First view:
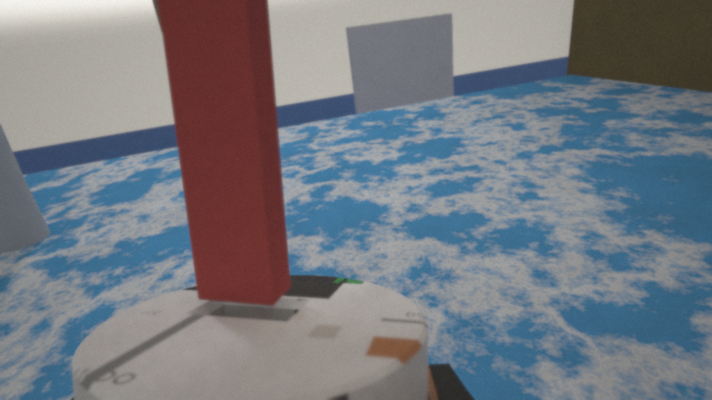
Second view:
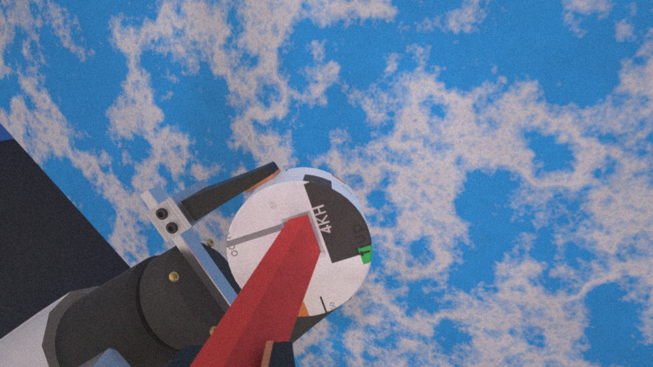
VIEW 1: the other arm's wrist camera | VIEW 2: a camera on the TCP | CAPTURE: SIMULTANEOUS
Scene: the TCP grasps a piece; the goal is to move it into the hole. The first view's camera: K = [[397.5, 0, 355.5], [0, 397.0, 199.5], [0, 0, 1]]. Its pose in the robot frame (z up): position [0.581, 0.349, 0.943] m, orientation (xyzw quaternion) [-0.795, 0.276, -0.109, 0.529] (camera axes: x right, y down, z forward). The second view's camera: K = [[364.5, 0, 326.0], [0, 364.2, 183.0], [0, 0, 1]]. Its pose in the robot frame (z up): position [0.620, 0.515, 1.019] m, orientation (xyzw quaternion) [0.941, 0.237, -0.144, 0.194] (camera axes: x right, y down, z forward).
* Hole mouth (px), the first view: (250, 306)
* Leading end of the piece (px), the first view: (245, 294)
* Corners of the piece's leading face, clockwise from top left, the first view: (201, 299), (221, 284), (288, 289), (273, 305)
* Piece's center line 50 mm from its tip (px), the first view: (220, 55)
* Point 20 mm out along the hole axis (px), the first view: (248, 214)
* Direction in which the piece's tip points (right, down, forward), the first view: [0.04, 0.98, 0.22]
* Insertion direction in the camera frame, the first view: [0.01, 1.00, 0.07]
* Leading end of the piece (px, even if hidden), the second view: (305, 235)
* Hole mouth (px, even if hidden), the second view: (303, 238)
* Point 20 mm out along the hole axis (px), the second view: (300, 257)
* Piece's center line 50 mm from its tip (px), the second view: (271, 303)
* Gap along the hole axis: 2.1 mm
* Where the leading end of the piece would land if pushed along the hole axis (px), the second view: (305, 233)
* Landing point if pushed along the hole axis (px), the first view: (246, 303)
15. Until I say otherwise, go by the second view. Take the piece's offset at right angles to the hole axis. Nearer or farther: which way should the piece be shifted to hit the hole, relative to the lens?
Farther
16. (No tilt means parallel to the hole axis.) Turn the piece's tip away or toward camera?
away
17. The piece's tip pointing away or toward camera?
toward
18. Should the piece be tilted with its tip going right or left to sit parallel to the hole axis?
Left
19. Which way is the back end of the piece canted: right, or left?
It's canted left.
